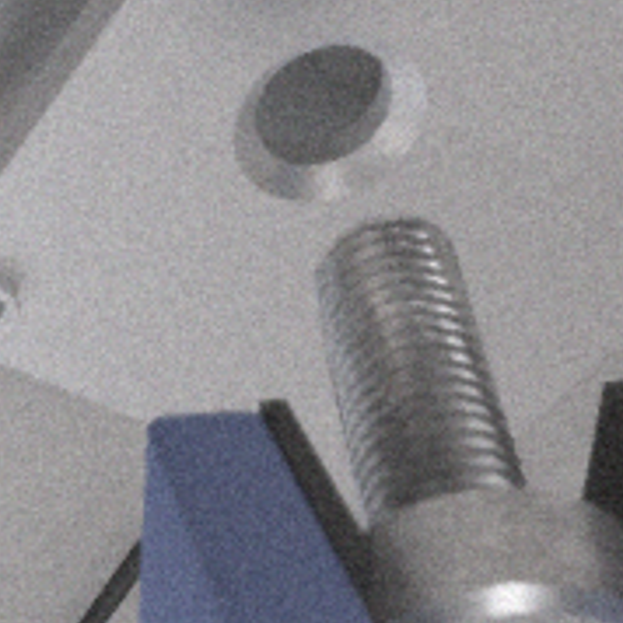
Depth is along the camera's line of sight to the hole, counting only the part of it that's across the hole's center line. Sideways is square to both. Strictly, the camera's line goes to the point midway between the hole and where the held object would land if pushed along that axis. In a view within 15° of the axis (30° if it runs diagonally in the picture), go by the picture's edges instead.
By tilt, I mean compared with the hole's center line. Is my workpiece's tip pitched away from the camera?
Yes.
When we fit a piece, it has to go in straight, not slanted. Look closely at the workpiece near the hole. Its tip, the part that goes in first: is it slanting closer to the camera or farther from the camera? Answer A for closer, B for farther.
B
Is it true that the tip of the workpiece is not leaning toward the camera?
Yes
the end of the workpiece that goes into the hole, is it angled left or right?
right
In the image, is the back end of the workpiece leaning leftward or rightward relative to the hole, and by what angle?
Leftward, 3°
